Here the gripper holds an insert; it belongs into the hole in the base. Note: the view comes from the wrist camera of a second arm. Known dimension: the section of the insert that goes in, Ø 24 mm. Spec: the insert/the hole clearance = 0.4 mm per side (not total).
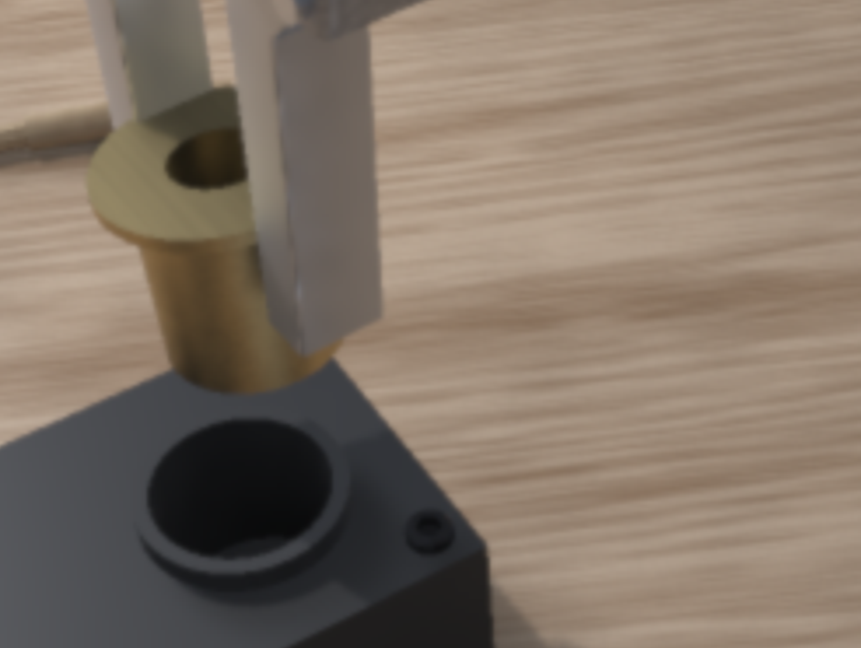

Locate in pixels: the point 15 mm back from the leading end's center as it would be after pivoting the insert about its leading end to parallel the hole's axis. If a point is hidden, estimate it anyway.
[240, 246]
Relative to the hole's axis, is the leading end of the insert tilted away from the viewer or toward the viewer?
toward
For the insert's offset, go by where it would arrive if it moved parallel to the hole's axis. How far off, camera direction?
10.6 mm too far from the camera.
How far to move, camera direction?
10.6 mm toward the camera.
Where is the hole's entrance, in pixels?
[239, 486]
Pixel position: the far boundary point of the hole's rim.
[227, 420]
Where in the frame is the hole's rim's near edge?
[252, 557]
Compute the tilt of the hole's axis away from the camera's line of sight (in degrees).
42
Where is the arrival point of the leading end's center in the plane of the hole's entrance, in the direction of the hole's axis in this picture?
[272, 421]
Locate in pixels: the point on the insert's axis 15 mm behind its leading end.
[236, 240]
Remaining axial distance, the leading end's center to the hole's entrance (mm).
16.8 mm
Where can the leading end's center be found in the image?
[256, 332]
